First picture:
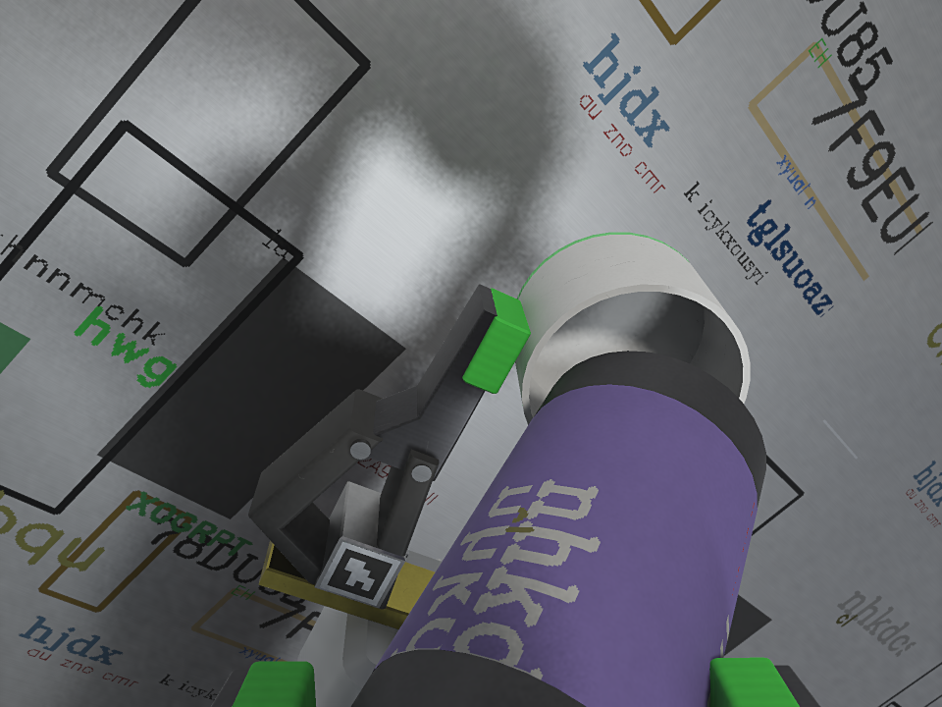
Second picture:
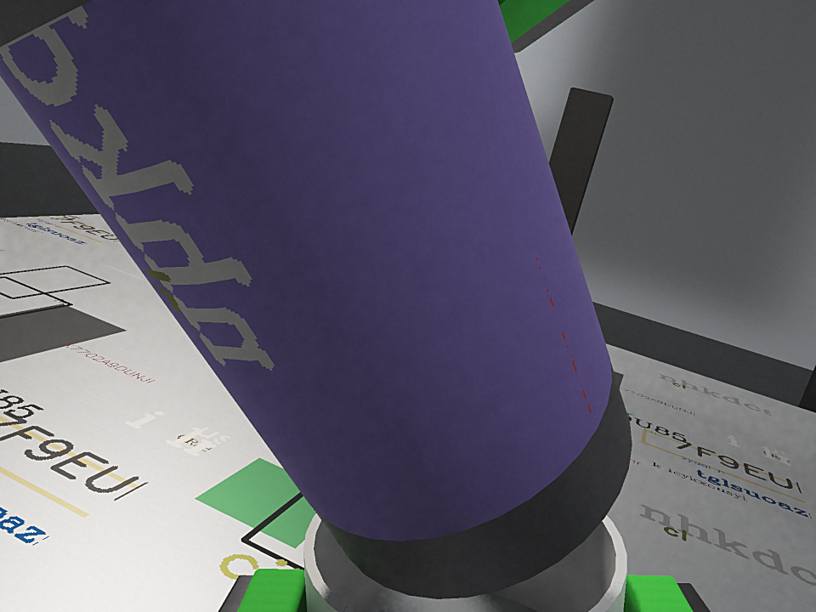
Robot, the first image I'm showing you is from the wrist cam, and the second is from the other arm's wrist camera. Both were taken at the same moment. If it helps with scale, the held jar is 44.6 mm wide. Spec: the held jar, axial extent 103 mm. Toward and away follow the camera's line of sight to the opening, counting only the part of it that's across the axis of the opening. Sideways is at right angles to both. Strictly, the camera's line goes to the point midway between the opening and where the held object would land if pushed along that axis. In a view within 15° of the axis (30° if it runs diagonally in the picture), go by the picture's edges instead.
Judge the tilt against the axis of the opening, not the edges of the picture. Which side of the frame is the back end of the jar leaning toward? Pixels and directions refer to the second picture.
Left
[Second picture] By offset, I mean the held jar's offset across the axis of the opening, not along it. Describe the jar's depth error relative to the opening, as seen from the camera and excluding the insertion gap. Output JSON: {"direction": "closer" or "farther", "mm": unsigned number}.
{"direction": "closer", "mm": 3.0}
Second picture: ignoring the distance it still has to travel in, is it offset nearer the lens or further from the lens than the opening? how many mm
nearer the lens, 3.0 mm
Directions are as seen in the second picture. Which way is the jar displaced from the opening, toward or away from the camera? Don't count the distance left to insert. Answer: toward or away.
toward
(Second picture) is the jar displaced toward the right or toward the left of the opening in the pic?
toward the right
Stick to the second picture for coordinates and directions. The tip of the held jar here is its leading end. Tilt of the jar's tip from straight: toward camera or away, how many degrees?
Away, 19°
